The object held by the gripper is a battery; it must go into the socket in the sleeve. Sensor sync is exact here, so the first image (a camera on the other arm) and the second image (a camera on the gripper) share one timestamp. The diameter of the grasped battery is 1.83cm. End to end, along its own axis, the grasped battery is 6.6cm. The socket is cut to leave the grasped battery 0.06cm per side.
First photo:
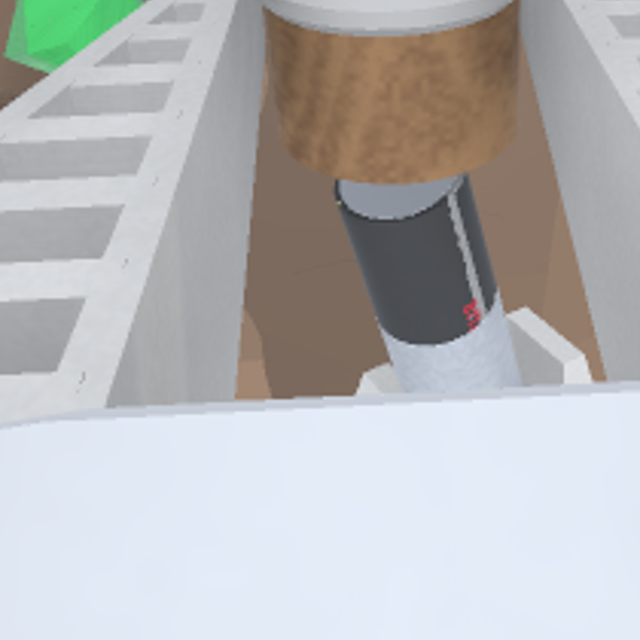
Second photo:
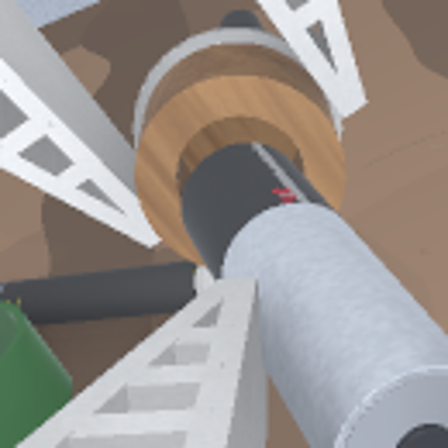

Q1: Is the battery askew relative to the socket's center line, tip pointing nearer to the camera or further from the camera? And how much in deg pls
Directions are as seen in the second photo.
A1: 1° nearer
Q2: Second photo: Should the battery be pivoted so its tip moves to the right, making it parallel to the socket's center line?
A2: Yes
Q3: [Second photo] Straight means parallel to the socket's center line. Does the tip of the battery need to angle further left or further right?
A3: Further right
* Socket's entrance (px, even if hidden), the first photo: x=397, y=119
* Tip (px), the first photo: x=398, y=174
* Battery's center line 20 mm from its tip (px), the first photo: x=429, y=278
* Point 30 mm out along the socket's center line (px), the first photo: x=406, y=306
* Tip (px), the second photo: x=242, y=202
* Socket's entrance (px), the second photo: x=241, y=178
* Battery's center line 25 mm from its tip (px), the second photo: x=295, y=275
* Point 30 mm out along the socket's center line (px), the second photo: x=246, y=262
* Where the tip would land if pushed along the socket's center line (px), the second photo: x=241, y=180
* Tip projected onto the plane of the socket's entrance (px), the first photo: x=395, y=117
